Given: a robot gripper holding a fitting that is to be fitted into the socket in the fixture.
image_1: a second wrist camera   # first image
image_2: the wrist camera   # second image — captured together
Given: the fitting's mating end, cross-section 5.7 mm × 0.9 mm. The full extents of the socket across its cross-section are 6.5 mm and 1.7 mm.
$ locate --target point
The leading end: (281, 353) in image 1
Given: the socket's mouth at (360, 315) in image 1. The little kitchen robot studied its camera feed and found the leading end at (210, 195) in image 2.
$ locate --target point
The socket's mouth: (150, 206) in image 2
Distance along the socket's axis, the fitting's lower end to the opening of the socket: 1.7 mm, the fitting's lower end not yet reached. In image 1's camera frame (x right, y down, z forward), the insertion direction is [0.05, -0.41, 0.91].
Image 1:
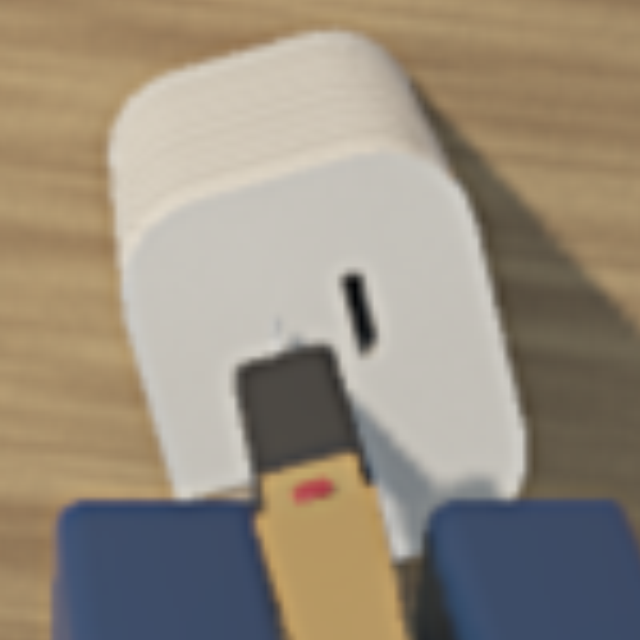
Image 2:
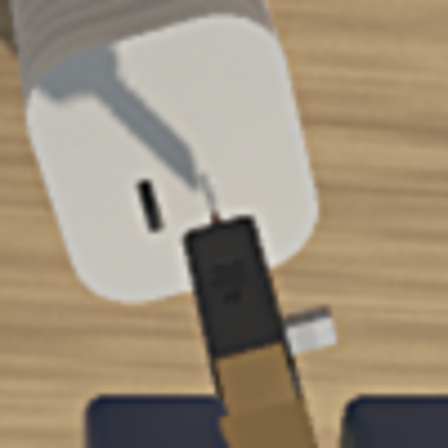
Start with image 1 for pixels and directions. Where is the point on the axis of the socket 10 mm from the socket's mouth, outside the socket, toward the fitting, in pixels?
(376, 361)
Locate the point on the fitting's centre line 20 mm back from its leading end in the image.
(309, 465)
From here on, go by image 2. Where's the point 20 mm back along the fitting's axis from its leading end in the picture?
(240, 315)
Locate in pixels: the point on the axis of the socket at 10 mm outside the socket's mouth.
(162, 267)
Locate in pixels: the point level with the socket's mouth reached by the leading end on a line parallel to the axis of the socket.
(207, 185)
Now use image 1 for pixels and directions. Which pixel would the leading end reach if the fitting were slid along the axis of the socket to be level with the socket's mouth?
(280, 345)
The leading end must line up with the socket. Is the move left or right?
right
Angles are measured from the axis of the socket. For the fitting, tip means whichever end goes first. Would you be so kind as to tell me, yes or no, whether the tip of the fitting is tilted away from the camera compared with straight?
No
